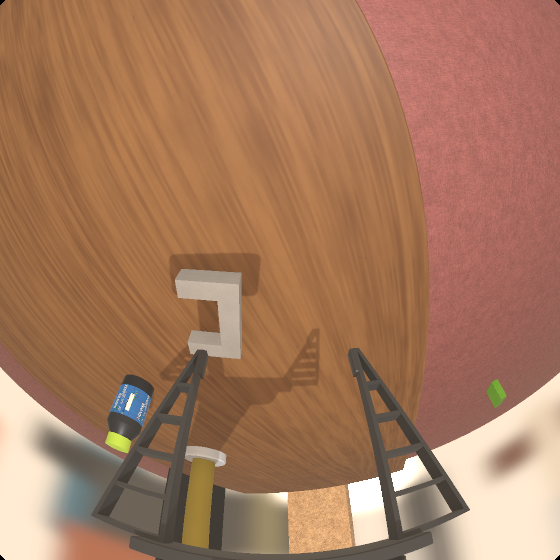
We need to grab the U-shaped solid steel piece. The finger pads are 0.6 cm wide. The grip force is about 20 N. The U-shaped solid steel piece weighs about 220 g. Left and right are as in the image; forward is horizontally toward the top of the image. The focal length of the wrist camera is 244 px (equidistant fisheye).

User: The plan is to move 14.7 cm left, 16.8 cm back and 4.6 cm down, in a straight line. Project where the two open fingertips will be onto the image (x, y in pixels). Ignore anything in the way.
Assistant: (138, 398) and (193, 407)

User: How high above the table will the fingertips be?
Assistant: 0.7 cm

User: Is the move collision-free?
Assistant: No.
